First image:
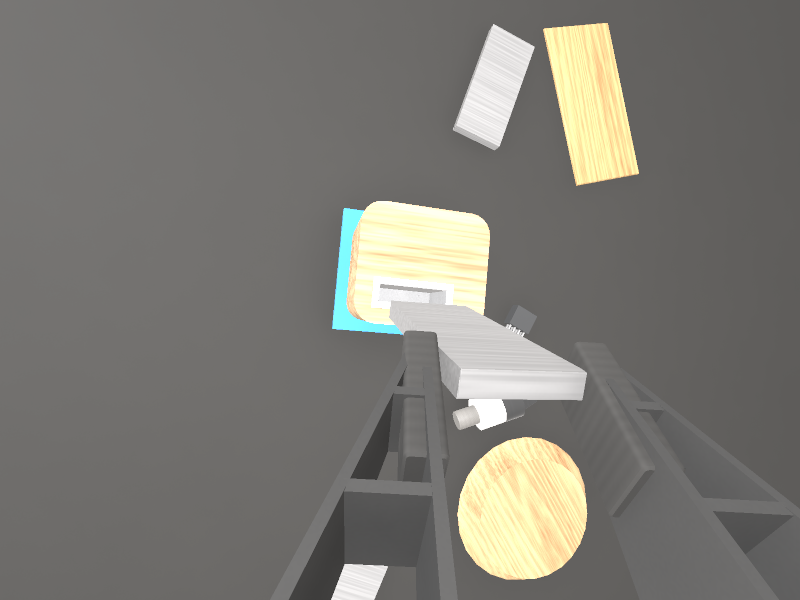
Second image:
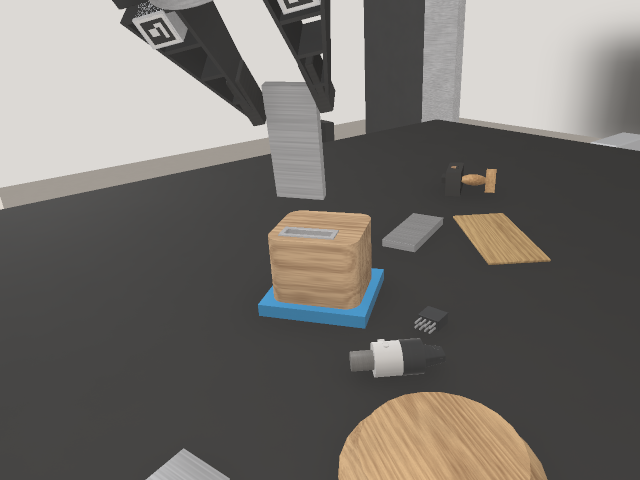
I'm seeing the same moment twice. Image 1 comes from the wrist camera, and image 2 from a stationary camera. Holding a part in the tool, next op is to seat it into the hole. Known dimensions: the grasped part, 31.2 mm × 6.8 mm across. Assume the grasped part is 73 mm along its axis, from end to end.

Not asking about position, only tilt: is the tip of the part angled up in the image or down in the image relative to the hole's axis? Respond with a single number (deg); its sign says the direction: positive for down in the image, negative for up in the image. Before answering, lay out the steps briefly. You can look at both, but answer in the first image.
Tip at x=428, y=311
50 mm back along its center line: x=480, y=351
If it were straight, that would be at x=478, y=313
The difference has a component of 39.0 px down in the image
At about 3.66 px/mm, that's 39.0 / 3.66 = 10.7 mm
Its tail end leans asin(10.7 / 50) = 12° that way, so its tip points up in the image
Answer: -12
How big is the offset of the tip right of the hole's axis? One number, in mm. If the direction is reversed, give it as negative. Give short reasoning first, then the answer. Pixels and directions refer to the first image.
Tip at x=428, y=311, hole at x=413, y=295
Gap along the axis ≈ 28.6 mm
Pushed straight in, it lands at x=411, y=310
Its miss has a component of 2.4 px left
Scale that way ≈ 2.07 px/mm
Offset = 2.4 / 2.07 = 1.2 mm
Answer: -1.2
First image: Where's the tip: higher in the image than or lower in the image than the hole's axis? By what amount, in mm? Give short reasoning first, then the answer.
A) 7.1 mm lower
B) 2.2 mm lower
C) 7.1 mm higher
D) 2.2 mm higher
Tip at x=428, y=311, hole at x=413, y=295
Gap along the axis ≈ 28.6 mm
Pushed straight in, it lands at x=411, y=310
Its miss has a component of 15.2 px down in the image
Scale that way ≈ 2.13 px/mm
Offset = 15.2 / 2.13 = 7.1 mm
Answer: A
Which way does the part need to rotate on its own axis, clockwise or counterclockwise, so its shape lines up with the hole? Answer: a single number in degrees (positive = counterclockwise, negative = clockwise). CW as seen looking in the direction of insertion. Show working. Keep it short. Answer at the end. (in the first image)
Across its tip, its midline runs from x=427, y=319 to x=429, y=303
Matched to the hole, that would run from x=426, y=319 to x=429, y=303
So it's rolled about 1° counterclockwise
Answer: -1
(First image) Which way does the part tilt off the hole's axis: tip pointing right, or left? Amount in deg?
1 degree left
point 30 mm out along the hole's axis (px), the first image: x=431, y=293
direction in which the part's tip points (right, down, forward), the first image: [-0.22, -0.19, 0.96]
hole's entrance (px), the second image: x=308, y=232
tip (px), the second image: x=301, y=195
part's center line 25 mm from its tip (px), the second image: x=297, y=160
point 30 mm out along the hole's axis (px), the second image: x=305, y=190
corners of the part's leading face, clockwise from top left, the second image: x=280, y=191, x=326, y=194, x=323, y=200, x=277, y=196
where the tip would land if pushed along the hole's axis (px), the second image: x=304, y=236
